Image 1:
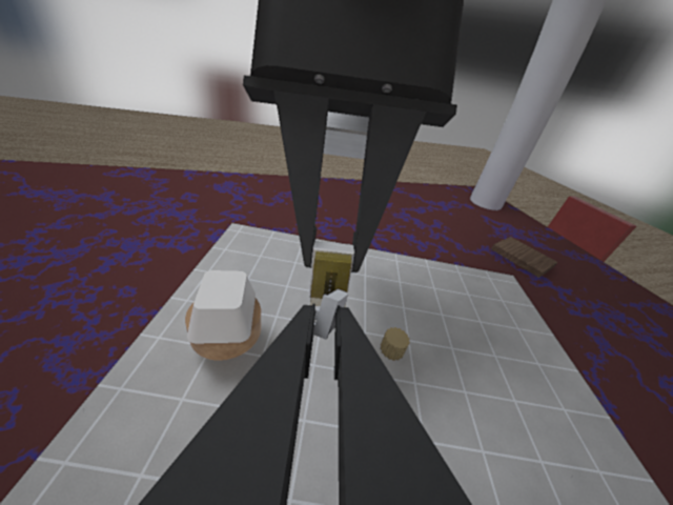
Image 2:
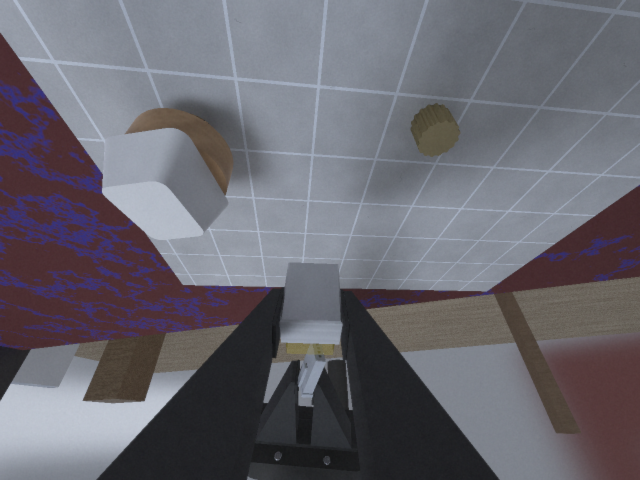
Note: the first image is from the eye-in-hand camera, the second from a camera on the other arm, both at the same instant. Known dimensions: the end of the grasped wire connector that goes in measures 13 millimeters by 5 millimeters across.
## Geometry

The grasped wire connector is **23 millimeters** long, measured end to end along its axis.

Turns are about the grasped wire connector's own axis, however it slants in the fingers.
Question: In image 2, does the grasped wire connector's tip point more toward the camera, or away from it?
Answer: Toward
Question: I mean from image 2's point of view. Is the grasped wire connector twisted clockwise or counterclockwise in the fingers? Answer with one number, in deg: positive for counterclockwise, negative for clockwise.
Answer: 13
